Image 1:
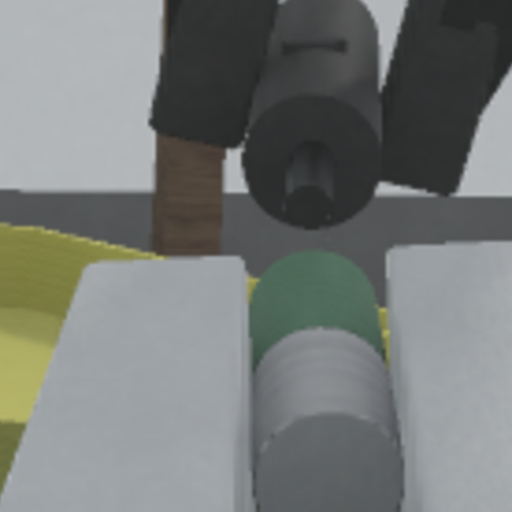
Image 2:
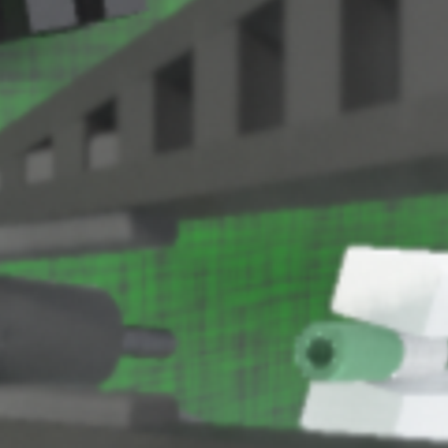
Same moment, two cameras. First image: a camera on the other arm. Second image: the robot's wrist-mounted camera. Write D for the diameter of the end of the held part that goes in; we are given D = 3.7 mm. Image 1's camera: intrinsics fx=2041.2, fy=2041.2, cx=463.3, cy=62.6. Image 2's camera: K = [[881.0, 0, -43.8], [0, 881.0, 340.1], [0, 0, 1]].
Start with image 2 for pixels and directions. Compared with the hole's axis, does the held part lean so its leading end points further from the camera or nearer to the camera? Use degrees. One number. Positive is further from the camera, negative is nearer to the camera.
-0.2
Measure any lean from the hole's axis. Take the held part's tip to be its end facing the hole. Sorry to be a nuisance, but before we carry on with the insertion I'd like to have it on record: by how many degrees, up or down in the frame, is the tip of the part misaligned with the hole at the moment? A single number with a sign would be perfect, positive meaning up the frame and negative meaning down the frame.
-3.7°
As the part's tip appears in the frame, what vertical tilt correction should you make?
Tip tilted up
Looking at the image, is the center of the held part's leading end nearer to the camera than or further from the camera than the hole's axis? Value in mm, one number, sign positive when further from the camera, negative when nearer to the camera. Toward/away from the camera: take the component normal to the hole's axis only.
1.9
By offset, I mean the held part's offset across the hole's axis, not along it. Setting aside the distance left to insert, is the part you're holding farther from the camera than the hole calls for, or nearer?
Farther
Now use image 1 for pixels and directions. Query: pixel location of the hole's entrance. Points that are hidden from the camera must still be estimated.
(312, 308)
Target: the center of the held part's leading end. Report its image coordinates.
(308, 206)
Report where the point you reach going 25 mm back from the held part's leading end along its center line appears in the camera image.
(316, 118)
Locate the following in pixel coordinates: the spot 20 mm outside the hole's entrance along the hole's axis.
(302, 205)
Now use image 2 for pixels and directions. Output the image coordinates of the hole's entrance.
(319, 352)
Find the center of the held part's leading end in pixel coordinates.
(165, 344)
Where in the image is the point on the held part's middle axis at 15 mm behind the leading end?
(65, 335)
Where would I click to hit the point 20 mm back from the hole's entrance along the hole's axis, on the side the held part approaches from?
(213, 353)
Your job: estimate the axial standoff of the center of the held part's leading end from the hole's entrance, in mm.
25.9
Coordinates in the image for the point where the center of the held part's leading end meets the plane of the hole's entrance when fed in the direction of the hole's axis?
(306, 343)
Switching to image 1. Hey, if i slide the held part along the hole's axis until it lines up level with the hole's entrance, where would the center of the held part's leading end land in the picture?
(322, 340)
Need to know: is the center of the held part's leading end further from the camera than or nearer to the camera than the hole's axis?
Further
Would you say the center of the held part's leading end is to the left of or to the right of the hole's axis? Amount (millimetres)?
0.4 mm right
